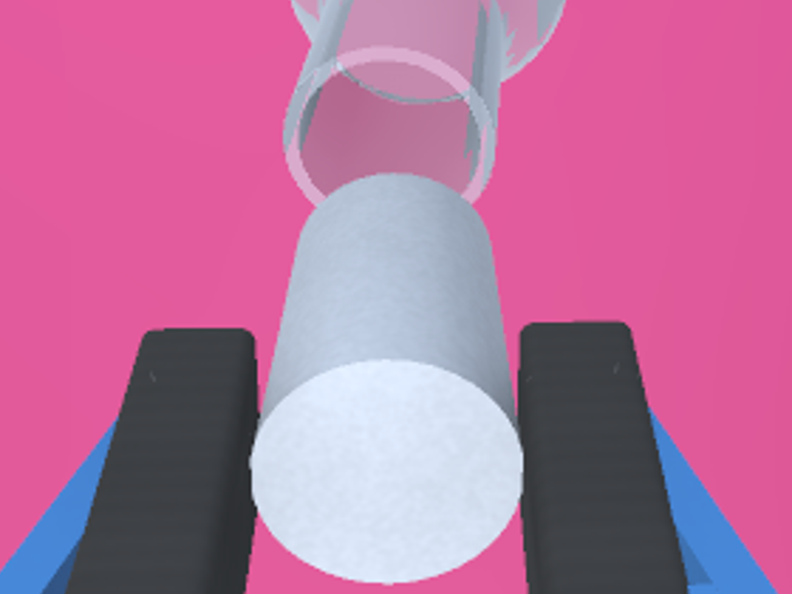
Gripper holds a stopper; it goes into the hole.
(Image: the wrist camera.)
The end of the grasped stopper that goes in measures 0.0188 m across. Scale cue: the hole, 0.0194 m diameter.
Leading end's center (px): [394, 259]
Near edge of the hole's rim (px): [404, 62]
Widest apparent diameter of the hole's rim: 183 px
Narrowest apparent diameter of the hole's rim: 161 px
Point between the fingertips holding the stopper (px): [389, 403]
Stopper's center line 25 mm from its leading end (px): [387, 461]
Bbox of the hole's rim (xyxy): [298, 60, 480, 223]
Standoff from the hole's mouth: 21 mm
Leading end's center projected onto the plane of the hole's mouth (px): [415, 141]
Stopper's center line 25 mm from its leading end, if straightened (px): [358, 461]
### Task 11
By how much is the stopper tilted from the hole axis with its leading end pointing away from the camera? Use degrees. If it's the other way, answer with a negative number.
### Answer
1
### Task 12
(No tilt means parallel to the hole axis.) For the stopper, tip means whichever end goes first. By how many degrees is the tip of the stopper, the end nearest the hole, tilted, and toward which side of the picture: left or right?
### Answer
5° to the left
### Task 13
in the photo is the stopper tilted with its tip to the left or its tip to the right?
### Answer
left
